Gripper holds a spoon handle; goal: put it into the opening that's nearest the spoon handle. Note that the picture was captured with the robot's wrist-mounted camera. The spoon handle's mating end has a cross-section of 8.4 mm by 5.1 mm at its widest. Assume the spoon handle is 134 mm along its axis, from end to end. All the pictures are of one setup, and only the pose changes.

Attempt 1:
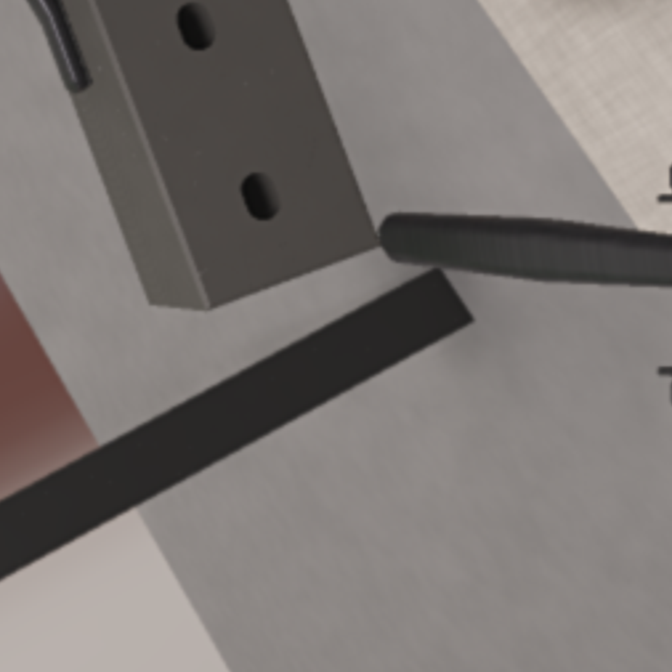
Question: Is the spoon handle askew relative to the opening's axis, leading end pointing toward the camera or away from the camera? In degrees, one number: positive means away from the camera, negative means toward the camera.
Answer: 0
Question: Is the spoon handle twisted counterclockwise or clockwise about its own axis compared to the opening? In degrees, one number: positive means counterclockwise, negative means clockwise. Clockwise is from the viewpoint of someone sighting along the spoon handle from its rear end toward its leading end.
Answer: -8
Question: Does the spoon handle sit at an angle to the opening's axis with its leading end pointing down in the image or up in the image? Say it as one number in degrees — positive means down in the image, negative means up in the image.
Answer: -4
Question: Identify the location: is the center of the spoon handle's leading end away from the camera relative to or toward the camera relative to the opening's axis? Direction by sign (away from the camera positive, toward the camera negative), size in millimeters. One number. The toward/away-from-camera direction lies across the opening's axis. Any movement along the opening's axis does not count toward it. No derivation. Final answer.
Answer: 2.5
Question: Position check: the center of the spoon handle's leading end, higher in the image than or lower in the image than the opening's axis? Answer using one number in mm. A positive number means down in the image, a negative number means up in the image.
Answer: 10.4
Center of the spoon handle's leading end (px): [388, 236]
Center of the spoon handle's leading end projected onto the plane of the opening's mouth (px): [279, 244]

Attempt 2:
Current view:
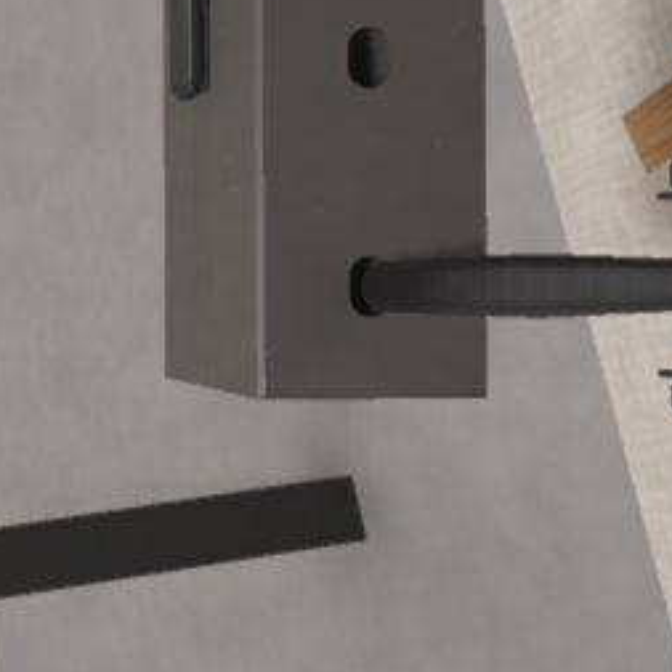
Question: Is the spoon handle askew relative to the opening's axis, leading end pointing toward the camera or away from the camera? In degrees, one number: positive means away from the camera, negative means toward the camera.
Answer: 0
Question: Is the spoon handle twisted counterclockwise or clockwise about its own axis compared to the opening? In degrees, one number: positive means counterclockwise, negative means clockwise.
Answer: 0
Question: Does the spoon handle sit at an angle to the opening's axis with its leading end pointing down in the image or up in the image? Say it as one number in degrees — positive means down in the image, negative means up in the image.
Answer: 0
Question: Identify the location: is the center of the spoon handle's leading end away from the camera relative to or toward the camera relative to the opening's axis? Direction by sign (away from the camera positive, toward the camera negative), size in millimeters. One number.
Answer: 0.0
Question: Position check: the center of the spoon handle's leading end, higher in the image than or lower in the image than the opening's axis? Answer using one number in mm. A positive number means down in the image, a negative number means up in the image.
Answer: 0.0
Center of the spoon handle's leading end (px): [370, 286]
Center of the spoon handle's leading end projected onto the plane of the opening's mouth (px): [370, 286]

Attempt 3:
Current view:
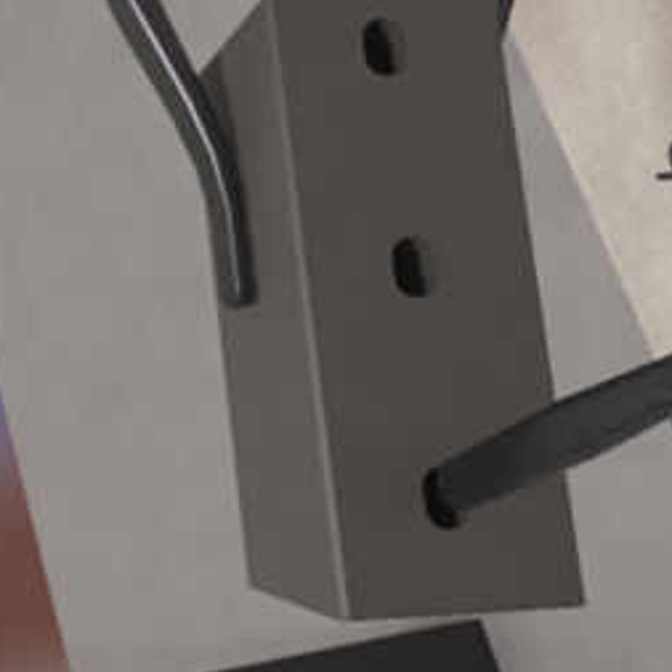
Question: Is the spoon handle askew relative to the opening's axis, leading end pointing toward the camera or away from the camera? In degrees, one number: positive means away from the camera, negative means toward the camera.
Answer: 5
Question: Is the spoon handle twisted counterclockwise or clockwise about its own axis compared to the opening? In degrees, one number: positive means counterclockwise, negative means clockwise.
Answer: 2
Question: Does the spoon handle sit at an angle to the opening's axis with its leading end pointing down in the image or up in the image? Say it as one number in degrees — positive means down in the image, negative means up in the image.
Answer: 11
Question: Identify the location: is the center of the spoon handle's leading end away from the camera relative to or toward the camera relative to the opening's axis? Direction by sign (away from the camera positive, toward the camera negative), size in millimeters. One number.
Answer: 0.1
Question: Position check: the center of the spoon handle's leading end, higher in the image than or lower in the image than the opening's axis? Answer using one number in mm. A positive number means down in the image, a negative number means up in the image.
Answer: -1.4
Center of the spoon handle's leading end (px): [448, 488]
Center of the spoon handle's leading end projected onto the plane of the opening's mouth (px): [446, 488]
